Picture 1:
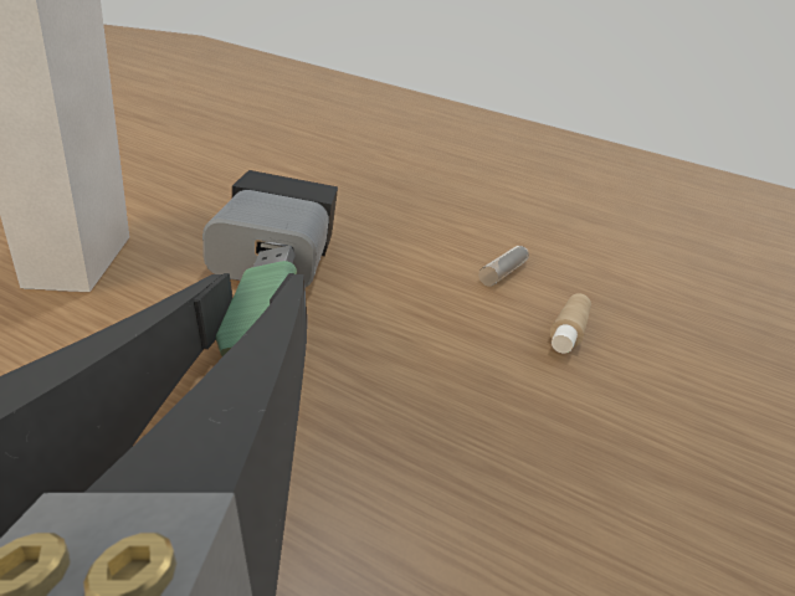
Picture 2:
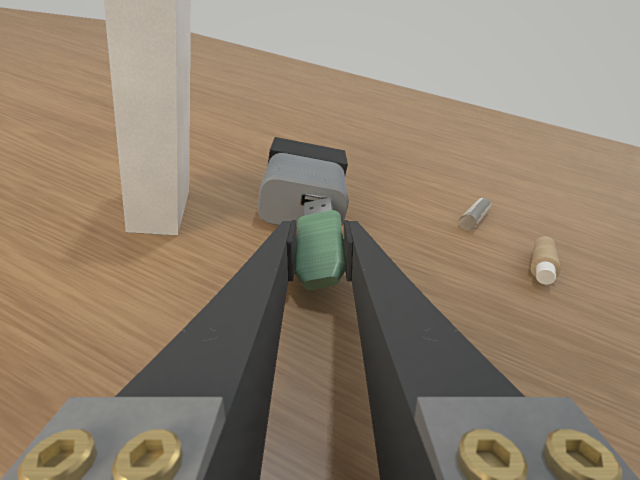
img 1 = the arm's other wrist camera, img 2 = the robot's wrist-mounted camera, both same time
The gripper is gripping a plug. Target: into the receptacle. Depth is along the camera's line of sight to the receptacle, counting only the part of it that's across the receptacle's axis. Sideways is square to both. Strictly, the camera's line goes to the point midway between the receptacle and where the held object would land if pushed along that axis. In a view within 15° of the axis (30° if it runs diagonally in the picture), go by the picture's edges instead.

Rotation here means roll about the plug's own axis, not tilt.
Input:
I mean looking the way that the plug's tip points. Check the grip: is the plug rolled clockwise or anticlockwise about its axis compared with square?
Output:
Anticlockwise
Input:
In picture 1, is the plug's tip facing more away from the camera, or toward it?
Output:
Away
